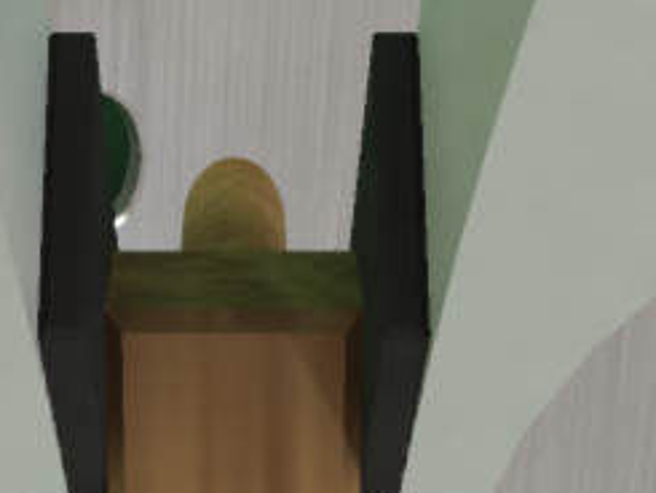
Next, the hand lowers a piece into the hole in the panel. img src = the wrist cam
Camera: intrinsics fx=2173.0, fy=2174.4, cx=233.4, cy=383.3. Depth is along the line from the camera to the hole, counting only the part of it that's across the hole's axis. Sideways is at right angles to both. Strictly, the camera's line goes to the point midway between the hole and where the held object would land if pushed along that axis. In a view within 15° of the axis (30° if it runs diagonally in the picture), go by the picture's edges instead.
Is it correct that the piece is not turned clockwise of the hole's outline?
Yes
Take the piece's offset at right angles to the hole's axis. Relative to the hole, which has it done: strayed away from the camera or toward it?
toward
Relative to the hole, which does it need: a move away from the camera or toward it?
away
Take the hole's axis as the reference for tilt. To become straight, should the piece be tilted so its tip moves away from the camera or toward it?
It should be tilted so its tip moves toward the camera.
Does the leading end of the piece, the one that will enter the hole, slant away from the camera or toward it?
away
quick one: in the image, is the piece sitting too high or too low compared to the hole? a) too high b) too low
a
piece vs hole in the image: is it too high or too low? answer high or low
high
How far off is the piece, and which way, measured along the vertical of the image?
1 mm toward the top
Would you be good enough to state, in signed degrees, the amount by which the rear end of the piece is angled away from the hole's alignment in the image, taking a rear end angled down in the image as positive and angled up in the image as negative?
+15.9°
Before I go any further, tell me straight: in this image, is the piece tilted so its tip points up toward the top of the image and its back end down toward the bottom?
Yes
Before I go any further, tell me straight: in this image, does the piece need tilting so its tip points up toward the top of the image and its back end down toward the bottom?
No
